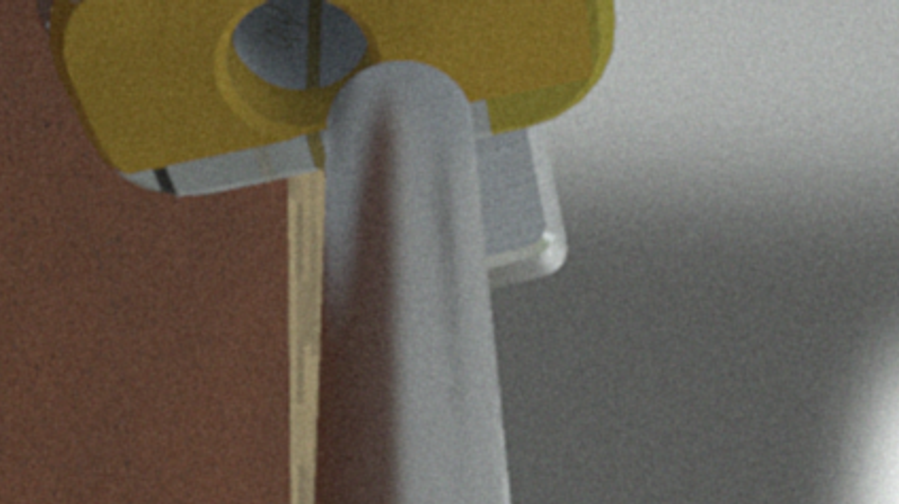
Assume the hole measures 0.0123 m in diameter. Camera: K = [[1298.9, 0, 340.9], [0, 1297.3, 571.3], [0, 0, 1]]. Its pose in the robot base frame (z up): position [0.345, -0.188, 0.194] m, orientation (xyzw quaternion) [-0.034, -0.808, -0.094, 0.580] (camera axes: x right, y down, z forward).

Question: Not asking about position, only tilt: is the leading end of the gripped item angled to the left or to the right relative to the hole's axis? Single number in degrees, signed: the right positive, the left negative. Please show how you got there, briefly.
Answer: Leading end at [399, 129]
30 mm back along its center line: [407, 379]
If it were straight, that would be at [410, 404]
The difference has a component of 4.1 px to the left
At about 15.26 px/mm, that's 4.1 / 15.26 = 0.3 mm
Its tail end leans asin(0.3 / 30) = 1° that way, so its leading end points to the right
Answer: +1
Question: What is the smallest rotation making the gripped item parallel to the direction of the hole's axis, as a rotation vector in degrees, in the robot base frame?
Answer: [-1, -1, 4]
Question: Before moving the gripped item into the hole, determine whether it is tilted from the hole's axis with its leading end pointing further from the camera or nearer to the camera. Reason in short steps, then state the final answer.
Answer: Leading end at [399, 129]
30 mm back along its center line: [407, 379]
If it were straight, that would be at [410, 404]
The difference has a component of 24.5 px nearer to the camera
At about 10.71 px/mm, that's 24.5 / 10.71 = 2.3 mm
Its tail end leans asin(2.3 / 30) = 4° that way, so its leading end points further from the camera
Answer: further
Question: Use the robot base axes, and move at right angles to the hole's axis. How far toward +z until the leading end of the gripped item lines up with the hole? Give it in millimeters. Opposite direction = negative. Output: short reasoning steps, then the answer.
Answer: Move to the right ≈ -8.3 mm, along [-0.32, -0.05, 0.95]
Move further from the camera ≈ 0.7 mm, along [-0.66, 0.73, -0.18]
z: -8.3 × 0.95 + 0.7 × -0.18 = -8.0 mm
Answer: -8.0
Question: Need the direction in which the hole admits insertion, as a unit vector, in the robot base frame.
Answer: [-0.68, -0.68, -0.27]
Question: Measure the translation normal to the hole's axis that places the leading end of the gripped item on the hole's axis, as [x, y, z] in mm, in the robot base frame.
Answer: [2.2, 1.0, -8.0]
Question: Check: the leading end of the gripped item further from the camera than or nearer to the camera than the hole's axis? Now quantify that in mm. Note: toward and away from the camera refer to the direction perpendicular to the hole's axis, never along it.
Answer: 0.7 mm nearer
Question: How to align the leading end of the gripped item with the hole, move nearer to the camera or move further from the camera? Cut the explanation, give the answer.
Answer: further
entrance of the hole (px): [298, 70]
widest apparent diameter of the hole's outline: 146 px
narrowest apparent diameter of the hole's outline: 130 px
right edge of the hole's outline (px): [370, 70]
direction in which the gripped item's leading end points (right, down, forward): [0.01, -0.76, 0.65]
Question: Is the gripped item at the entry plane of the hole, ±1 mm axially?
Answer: no
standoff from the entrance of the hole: 9.4 mm
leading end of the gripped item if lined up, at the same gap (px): [295, 137]
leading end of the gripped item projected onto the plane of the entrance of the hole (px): [397, 62]
